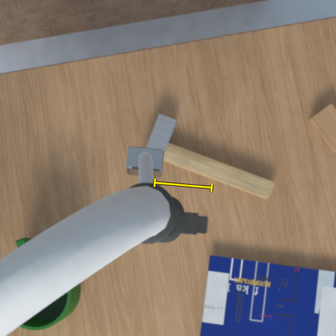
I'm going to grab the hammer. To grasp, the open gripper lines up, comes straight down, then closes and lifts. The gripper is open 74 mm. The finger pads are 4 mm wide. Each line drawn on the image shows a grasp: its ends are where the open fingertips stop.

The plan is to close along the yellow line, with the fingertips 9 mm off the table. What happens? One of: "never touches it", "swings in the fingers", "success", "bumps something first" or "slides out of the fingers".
never touches it
